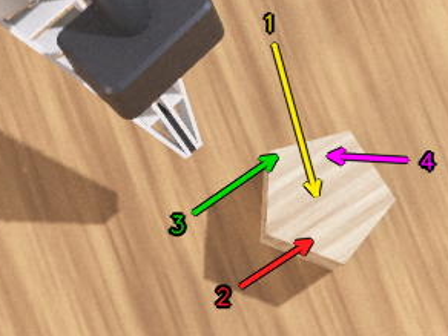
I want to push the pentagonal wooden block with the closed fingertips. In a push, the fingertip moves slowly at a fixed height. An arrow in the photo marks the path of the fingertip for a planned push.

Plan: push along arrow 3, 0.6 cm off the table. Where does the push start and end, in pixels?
From [194, 212] to [275, 157]

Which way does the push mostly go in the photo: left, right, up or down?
right

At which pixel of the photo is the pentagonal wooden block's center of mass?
[320, 201]

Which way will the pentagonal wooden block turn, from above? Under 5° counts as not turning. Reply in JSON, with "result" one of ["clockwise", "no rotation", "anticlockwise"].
{"result": "clockwise"}
